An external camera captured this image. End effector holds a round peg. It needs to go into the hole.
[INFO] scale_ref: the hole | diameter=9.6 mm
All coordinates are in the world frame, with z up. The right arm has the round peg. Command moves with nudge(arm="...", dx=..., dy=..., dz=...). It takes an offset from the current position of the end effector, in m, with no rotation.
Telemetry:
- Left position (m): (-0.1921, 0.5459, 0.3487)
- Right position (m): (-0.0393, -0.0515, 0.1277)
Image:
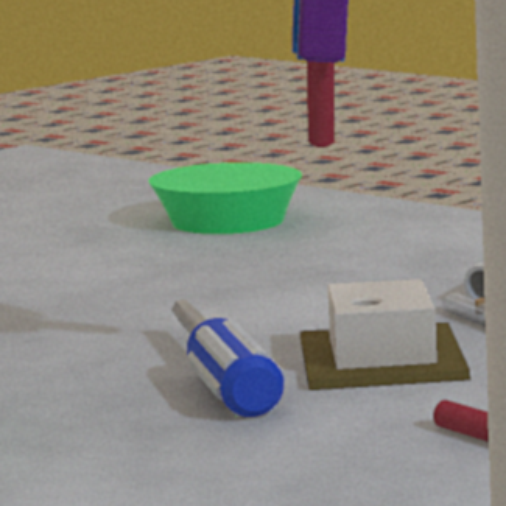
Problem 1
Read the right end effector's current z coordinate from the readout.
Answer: 0.1277 m
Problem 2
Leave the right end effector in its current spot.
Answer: nudge(arm="right", dx=0.0000, dy=0.0000, dz=0.0000)
